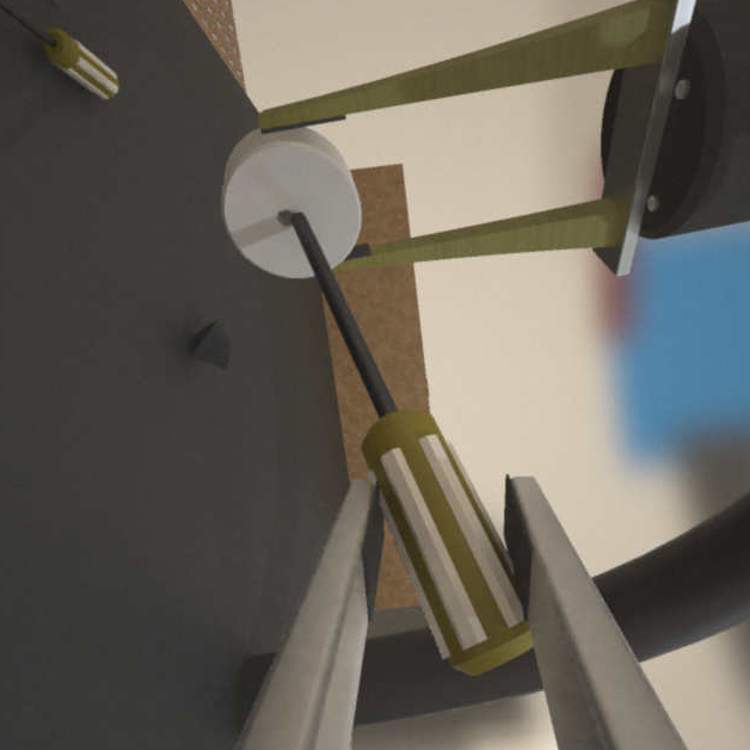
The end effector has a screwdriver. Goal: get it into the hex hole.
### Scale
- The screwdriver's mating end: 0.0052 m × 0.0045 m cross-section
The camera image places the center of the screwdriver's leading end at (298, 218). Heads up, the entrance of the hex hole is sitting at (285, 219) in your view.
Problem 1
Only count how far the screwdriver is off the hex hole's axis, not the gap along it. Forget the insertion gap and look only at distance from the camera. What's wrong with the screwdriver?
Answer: Too close to the camera.

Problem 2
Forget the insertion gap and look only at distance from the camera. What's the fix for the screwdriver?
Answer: Move it away from the camera.

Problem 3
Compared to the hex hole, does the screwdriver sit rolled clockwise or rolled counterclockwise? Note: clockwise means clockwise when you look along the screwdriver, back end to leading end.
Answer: clockwise

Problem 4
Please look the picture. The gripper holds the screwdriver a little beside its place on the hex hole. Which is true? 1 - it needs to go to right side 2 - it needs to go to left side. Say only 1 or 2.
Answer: 2

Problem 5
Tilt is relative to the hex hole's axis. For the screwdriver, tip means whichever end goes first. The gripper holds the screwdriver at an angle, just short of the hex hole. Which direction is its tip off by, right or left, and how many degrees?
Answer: Left, 13 degrees

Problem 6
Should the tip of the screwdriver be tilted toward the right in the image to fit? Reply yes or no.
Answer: yes

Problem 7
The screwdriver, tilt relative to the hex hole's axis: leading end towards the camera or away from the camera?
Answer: towards

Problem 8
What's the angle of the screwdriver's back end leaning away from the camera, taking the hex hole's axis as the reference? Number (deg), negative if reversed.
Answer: 15
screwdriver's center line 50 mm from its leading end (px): (353, 338)
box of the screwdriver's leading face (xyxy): [290, 211, 305, 224]
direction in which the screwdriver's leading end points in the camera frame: [-0.40, -0.82, 0.41]
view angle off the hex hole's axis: 23 deg
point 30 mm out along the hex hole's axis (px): (289, 265)

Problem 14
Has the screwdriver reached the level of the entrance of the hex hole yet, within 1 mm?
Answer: yes
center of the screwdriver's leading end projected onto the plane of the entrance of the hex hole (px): (297, 216)
